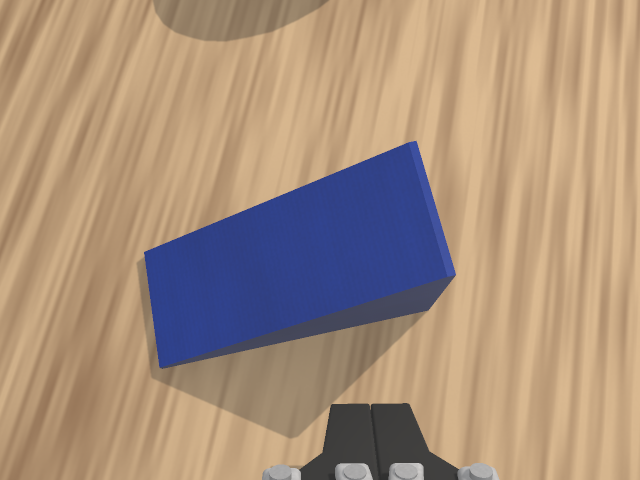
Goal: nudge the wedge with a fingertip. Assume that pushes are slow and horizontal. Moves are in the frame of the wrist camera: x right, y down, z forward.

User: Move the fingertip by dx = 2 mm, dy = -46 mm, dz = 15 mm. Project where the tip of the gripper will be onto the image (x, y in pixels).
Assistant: (372, 239)

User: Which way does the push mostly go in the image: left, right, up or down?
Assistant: up

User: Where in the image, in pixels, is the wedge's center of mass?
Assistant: (321, 261)

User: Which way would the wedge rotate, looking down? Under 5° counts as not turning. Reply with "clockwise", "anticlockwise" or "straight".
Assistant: anticlockwise

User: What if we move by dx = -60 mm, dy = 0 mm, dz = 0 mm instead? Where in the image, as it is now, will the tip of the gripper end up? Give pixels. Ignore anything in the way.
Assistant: (129, 422)

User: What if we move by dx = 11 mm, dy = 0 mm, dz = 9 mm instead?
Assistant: (408, 411)

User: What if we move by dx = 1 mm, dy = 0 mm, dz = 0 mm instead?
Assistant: (372, 421)
